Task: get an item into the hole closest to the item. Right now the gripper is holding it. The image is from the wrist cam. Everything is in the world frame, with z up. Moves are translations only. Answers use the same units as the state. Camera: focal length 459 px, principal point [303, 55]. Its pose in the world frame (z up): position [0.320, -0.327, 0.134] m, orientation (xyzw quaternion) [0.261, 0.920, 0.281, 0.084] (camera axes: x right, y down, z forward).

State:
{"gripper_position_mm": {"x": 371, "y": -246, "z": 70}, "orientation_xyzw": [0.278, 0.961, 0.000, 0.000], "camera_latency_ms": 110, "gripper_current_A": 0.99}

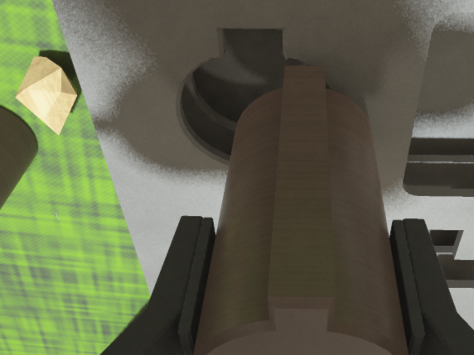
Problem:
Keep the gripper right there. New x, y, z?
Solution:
{"x": 371, "y": -246, "z": 70}
